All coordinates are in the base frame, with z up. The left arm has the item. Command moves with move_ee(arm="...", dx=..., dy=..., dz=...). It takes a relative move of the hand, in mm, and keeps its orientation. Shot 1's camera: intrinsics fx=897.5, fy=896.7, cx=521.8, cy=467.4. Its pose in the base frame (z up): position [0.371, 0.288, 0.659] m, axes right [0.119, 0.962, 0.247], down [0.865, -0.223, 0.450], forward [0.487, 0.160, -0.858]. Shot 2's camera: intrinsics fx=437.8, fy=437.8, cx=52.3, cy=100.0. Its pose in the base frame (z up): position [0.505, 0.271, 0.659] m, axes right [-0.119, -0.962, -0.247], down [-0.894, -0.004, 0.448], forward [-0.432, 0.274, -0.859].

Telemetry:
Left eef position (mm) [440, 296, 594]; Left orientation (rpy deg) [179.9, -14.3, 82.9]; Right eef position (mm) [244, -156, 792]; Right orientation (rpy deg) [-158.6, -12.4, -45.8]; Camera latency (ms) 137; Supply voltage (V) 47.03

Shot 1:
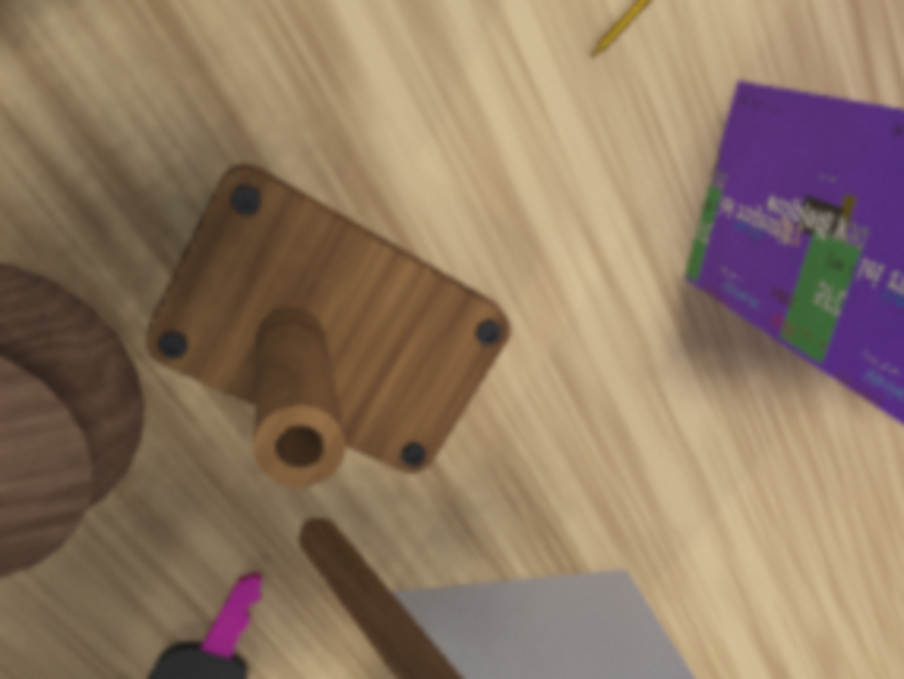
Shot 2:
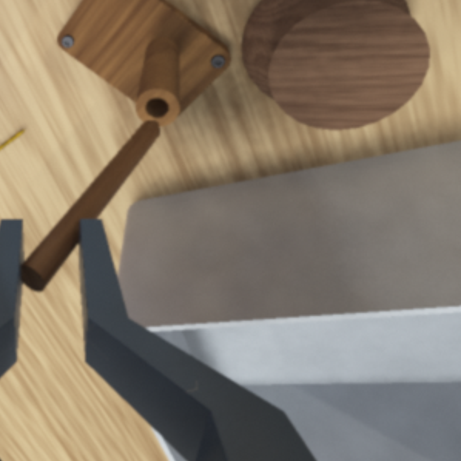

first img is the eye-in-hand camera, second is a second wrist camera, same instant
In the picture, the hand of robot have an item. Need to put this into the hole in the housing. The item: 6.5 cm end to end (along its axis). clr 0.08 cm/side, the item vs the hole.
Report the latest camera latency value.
137 ms
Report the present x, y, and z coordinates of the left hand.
[440, 296, 594]
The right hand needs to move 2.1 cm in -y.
move_ee(arm="right", dx=0, dy=-21, dz=0)
